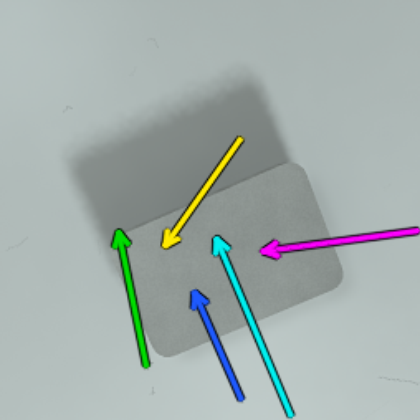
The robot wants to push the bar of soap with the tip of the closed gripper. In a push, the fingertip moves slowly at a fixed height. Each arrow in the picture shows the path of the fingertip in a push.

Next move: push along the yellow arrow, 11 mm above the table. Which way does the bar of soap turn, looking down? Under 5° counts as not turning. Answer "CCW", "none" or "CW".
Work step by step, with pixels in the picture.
The push goes from (240, 139) to (165, 245).
In the picture, it goes mostly down.
The center of mass is at (225, 259).
The push's line passes left of the center of mass.
Pushing down, left of the center of mass, turns it counterclockwise.
Answer: CCW
